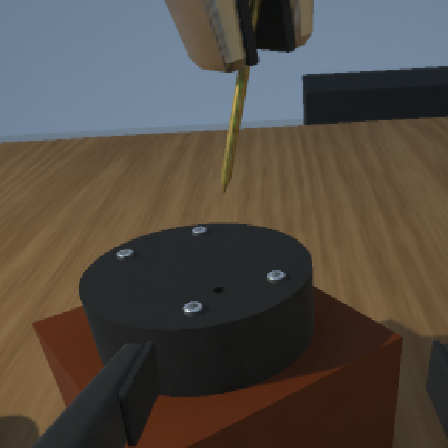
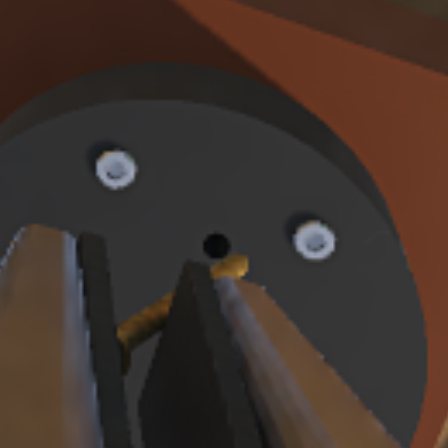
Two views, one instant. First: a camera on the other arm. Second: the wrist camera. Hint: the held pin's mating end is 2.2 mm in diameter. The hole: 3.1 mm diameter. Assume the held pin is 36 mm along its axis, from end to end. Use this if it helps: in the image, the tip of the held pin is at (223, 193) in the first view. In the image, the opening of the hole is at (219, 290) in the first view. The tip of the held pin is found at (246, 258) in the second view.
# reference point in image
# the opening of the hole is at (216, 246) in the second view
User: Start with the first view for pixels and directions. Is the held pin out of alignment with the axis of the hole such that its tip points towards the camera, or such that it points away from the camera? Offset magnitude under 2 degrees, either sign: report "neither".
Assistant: towards
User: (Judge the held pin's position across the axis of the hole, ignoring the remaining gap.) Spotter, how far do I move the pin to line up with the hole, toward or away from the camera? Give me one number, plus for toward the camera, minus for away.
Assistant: -7.7 mm
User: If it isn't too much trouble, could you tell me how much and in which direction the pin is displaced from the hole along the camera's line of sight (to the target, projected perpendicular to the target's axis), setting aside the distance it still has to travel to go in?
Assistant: 7.7 mm toward the camera
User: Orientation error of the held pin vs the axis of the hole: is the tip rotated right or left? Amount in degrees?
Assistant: 18 degrees left
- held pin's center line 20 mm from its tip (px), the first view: (241, 86)
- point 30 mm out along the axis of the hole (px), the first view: (200, 164)
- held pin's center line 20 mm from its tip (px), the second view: (174, 305)
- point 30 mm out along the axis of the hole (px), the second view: (214, 353)
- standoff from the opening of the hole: 25.9 mm
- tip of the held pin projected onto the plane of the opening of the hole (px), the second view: (243, 179)
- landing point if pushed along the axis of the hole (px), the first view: (237, 303)
